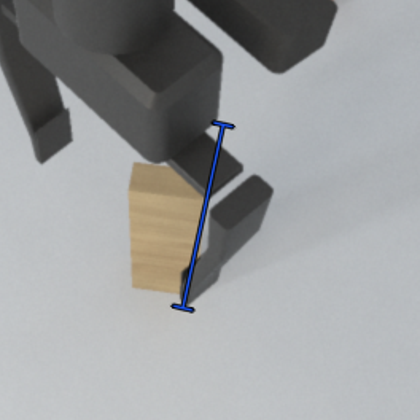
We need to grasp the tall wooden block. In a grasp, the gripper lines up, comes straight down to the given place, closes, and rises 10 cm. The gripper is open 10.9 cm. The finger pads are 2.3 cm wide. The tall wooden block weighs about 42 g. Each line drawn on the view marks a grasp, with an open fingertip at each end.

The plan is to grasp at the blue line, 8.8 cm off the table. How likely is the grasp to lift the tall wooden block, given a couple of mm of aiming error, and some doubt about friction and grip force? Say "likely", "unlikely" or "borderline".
likely
